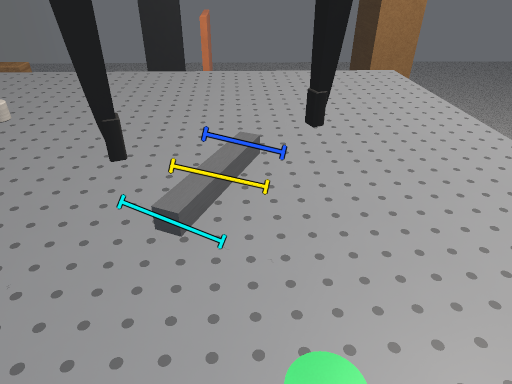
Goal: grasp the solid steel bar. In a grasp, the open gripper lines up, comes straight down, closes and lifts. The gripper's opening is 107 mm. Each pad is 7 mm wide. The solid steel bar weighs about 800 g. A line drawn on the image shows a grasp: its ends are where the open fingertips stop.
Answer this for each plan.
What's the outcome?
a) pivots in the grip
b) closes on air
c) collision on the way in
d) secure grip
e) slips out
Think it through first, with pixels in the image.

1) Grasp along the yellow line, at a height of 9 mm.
Open fingertips: (172, 165) and (266, 186)
Way in: clear.
The fingers overlap it by 14 mm from their tips.
Width at the pads: 25 mm
Once gripped, the pads press on it head-on.
Weight: about 800 g
Center of mass: (216, 174), 2 mm horizontally from the middle of where it's gripped
The pads can hold that.
Answer: d
